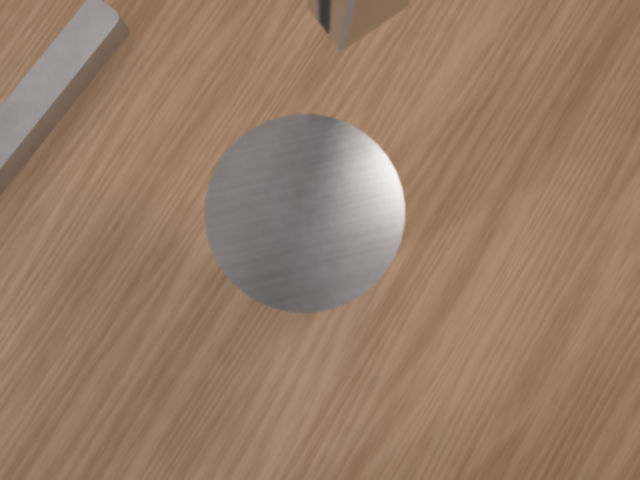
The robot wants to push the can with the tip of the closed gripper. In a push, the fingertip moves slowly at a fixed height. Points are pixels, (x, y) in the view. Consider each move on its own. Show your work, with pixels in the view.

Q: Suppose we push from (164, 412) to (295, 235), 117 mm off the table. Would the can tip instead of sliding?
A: Center of mass: (310, 235)
The push is 117 mm up, and the edge of the base is 26 mm past the center of mass.
Tipping takes table friction over about 0.2, and most tables have more.
Answer: Yes

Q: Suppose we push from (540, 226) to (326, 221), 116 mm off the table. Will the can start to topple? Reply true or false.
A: Center of mass: (310, 235)
The push is 116 mm up, and the edge of the base is 26 mm past the center of mass.
Tipping takes table friction over about 0.2, and most tables have more.
Answer: true
